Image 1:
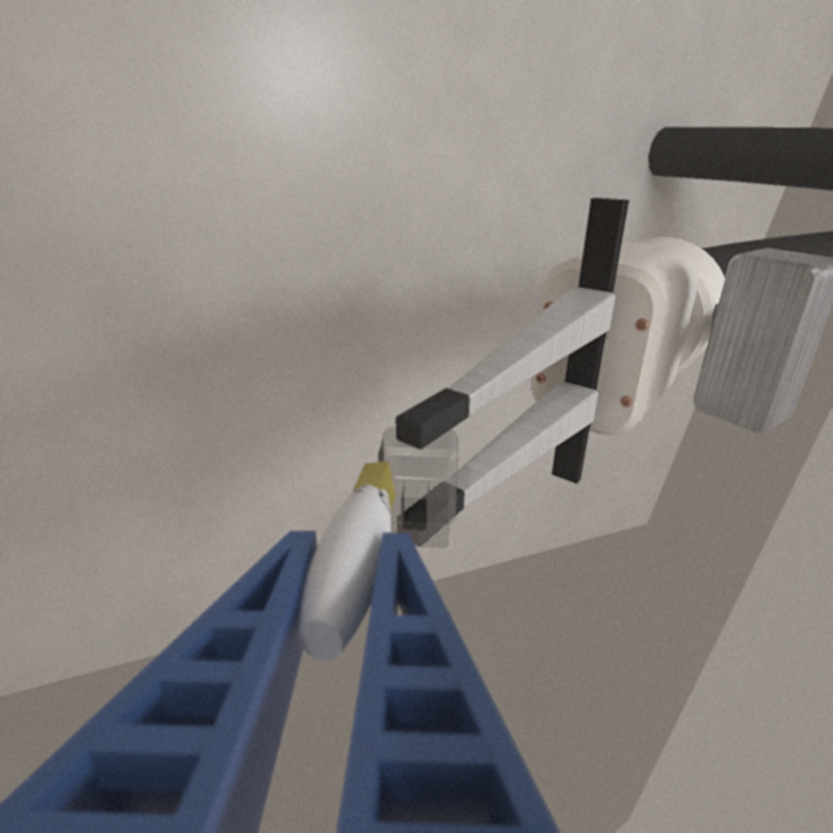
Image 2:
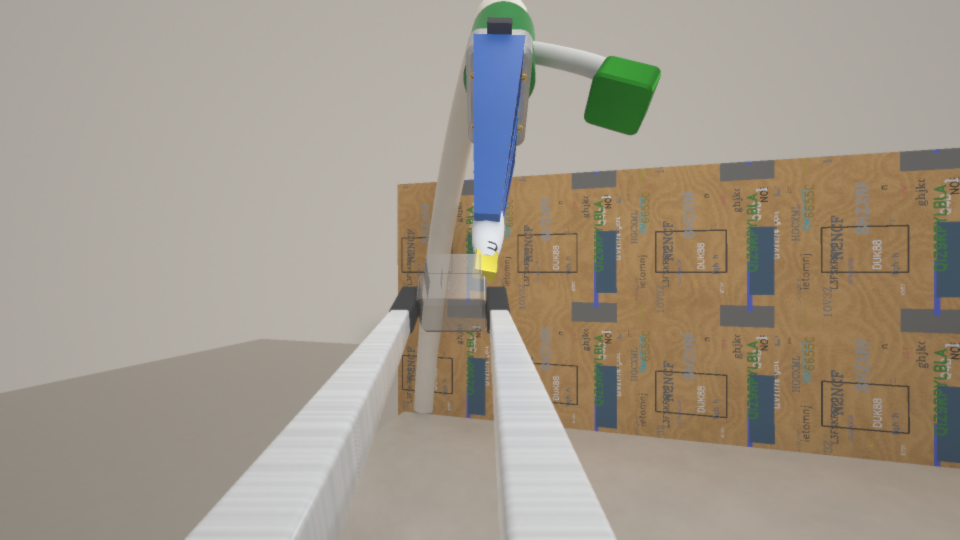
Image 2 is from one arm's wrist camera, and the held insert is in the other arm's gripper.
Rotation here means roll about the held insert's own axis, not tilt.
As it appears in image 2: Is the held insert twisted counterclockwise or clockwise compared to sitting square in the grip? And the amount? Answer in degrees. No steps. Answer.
Clockwise, 10°
